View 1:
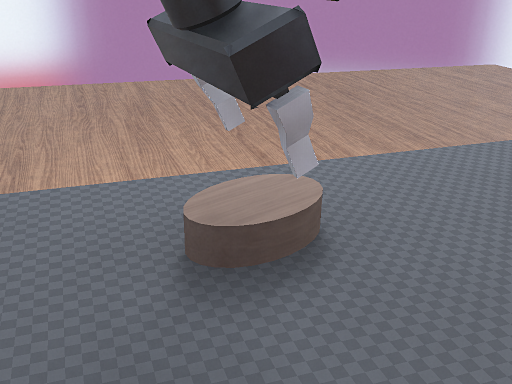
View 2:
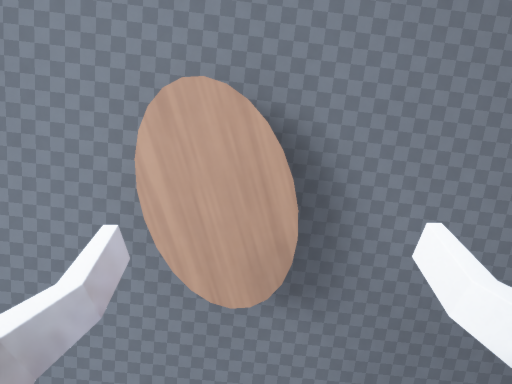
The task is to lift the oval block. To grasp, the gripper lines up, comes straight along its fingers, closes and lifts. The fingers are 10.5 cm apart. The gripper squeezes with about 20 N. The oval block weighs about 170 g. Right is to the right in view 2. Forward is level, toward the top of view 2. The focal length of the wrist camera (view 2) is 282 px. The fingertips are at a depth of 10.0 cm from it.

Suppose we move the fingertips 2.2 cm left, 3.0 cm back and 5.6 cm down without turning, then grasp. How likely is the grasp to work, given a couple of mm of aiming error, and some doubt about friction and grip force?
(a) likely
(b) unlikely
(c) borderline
c
